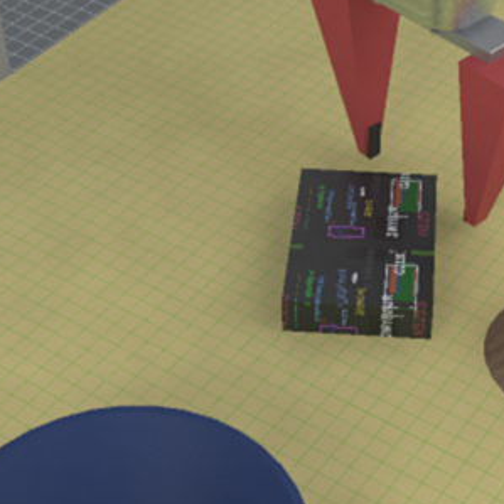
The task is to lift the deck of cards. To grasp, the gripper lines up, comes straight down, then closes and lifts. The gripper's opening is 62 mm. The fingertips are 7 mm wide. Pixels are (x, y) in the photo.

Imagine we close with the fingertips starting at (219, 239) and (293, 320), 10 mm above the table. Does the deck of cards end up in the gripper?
No.
